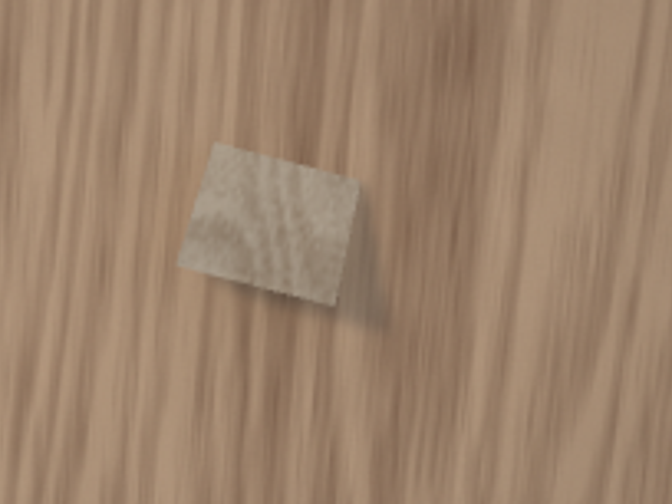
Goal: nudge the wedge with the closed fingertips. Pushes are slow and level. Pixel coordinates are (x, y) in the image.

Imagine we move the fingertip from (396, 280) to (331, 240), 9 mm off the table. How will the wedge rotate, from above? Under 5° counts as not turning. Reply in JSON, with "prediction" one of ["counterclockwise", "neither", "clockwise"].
{"prediction": "counterclockwise"}
